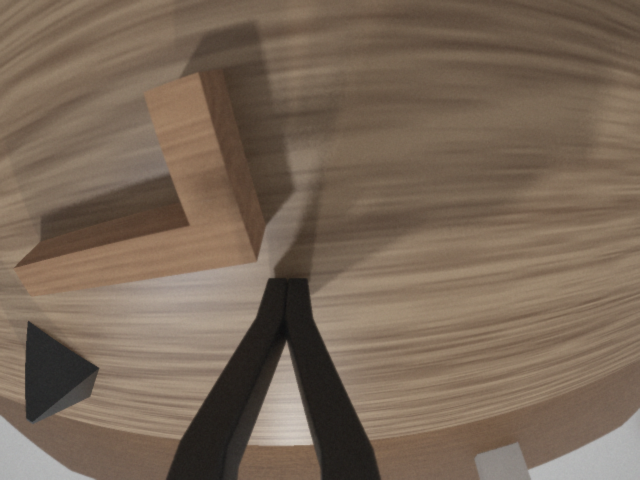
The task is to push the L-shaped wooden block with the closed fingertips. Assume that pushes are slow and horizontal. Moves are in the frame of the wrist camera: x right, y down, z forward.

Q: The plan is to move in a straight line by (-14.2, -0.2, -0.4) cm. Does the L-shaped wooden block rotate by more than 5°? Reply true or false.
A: false

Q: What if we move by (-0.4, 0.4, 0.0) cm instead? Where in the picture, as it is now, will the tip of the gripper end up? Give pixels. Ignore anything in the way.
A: (279, 302)

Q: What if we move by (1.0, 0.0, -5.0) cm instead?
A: (312, 326)

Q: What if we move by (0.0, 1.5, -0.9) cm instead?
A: (287, 336)
